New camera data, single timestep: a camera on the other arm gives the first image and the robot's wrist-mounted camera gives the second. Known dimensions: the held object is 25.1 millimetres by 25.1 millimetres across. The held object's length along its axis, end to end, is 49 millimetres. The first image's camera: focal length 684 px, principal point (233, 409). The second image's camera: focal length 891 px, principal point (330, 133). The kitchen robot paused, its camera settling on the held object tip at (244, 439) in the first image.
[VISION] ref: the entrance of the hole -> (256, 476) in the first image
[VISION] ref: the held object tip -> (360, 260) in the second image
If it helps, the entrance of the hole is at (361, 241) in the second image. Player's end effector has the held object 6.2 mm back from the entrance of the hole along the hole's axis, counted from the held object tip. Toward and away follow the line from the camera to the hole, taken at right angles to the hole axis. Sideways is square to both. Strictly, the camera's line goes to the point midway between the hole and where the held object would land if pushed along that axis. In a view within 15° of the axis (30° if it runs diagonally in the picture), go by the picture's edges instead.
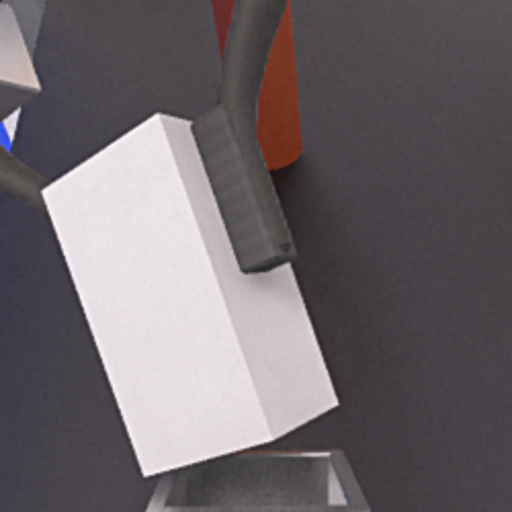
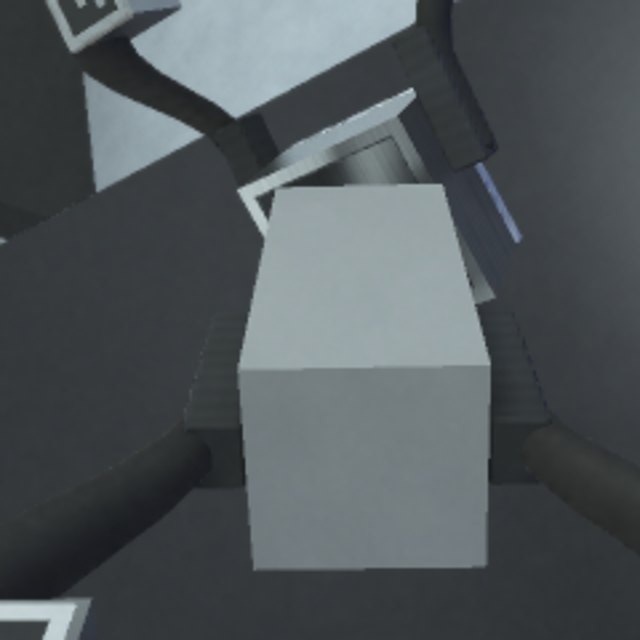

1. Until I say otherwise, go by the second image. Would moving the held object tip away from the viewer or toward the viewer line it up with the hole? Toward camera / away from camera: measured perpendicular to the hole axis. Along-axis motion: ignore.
Away
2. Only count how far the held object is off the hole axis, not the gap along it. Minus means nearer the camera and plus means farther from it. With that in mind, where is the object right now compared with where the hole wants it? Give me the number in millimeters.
-1.2 mm
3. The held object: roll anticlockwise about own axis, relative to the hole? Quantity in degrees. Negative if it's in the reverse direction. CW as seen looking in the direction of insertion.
-29
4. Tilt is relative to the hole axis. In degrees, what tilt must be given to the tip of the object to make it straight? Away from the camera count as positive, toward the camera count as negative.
-13°
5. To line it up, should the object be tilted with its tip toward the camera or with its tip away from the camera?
Tilt it 13° with its tip toward the camera.
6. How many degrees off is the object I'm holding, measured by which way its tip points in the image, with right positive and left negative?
-16°
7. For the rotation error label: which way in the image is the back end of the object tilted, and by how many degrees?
Right, 16°
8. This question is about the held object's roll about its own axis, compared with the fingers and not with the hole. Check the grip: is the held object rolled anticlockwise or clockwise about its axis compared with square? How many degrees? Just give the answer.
0°
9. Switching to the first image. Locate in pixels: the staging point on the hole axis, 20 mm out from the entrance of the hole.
(254, 358)
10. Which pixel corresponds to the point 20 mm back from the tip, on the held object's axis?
(204, 326)
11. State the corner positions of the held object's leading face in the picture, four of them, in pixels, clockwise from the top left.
(144, 476), (223, 438), (338, 404), (272, 440)
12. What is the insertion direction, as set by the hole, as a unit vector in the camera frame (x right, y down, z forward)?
[0.03, 0.98, 0.21]
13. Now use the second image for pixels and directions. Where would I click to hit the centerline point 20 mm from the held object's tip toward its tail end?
(362, 328)
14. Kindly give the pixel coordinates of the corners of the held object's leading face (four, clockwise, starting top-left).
(275, 187), (442, 183), (441, 330), (284, 333)
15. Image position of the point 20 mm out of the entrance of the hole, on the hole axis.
(313, 301)
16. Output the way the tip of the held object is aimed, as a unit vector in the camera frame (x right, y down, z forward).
[0.02, -0.32, 0.95]
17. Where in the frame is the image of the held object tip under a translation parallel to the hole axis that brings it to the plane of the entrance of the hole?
(373, 243)
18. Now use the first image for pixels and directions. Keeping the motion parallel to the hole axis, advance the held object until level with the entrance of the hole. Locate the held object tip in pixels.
(245, 475)
